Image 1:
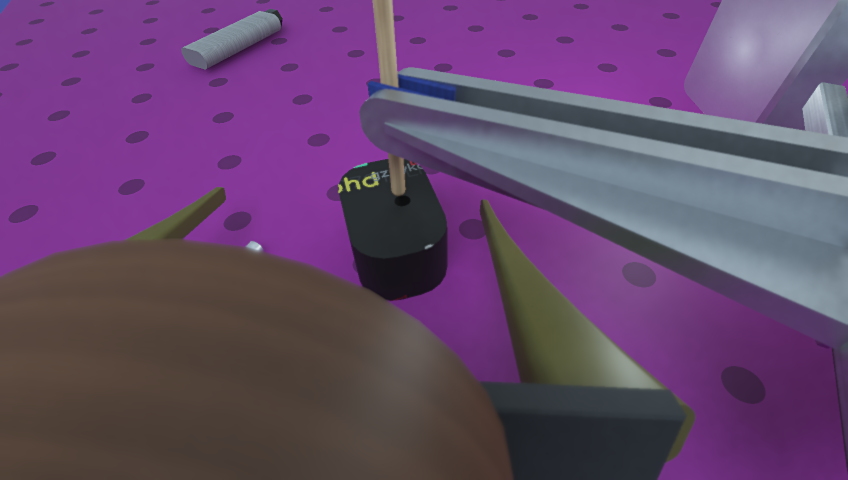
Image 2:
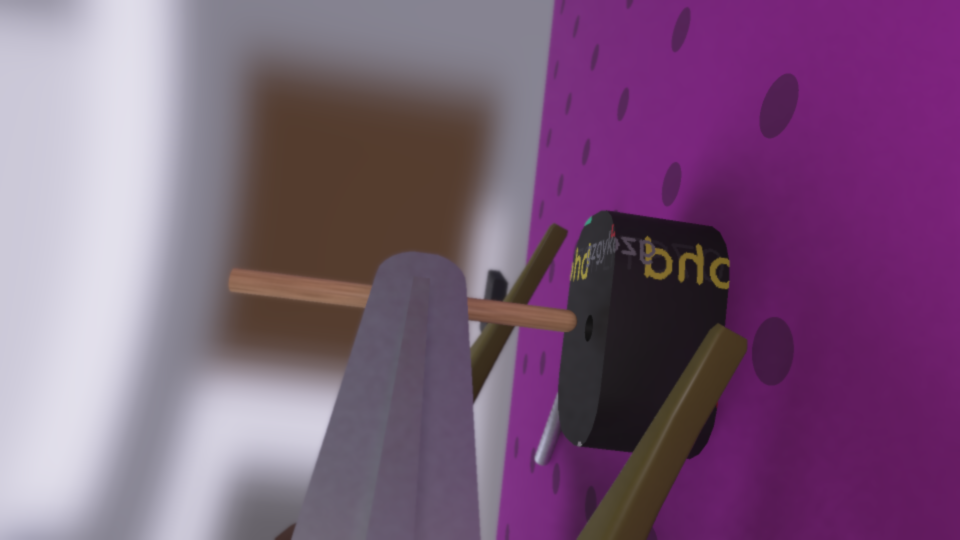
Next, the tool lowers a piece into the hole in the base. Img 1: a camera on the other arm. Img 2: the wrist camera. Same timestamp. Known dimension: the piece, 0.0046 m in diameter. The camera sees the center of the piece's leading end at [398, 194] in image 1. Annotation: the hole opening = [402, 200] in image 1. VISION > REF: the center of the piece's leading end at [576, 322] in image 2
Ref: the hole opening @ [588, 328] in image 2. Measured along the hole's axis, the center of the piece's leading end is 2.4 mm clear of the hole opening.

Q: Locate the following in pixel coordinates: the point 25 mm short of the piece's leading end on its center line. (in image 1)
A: [393, 130]
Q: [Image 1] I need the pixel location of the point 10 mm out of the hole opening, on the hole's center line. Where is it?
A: [399, 177]
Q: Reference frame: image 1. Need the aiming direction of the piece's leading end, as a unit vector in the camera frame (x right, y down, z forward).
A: [0.02, 0.68, 0.73]
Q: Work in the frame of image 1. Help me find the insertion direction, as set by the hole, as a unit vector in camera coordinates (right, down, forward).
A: [0.04, 0.68, 0.73]
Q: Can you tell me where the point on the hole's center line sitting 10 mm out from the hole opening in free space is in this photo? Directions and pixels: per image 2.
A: [540, 321]
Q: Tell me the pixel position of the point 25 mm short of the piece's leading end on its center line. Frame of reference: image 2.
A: [454, 307]
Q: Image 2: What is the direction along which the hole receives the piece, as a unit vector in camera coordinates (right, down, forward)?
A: [0.99, 0.14, 0.08]
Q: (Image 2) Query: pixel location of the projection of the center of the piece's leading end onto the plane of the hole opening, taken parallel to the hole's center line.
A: [588, 323]
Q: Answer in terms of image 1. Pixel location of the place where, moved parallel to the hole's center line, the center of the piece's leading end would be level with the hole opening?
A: [399, 199]
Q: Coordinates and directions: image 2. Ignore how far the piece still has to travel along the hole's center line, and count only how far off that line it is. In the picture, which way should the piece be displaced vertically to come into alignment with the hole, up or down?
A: Down
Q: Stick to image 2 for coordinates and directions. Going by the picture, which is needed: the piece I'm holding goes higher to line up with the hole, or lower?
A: lower
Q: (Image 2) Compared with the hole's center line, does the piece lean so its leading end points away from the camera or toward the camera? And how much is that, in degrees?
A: 1° away
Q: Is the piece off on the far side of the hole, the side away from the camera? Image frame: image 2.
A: Yes
